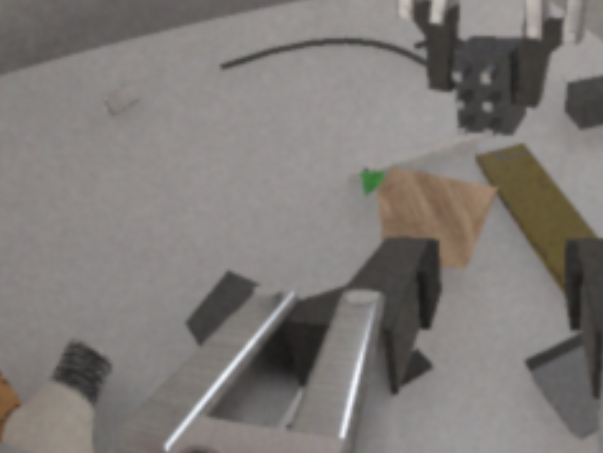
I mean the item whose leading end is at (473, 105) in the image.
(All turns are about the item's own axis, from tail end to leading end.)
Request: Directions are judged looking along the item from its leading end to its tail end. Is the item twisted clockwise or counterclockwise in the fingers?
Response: counterclockwise

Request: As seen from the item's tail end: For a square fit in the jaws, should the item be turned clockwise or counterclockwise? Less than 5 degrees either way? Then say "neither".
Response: counterclockwise
